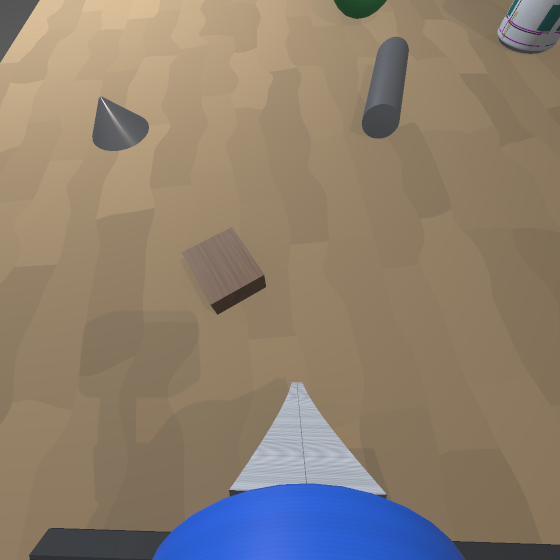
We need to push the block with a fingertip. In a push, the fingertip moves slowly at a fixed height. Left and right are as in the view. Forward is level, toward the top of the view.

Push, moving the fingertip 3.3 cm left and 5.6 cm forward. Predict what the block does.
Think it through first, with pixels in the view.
The push goes from (296, 397) to (233, 286).
In the view, it goes mostly up.
The center of mass is at (224, 270).
The push's line passes through the center of mass.
Pushing up, through the center of mass, slides it with almost no turn.
Answer: It slides along with almost no turn.

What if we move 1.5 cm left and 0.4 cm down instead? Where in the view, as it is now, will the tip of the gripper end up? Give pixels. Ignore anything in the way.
(264, 397)

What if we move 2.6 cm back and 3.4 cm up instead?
(302, 487)

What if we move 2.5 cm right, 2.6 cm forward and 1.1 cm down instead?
(342, 345)
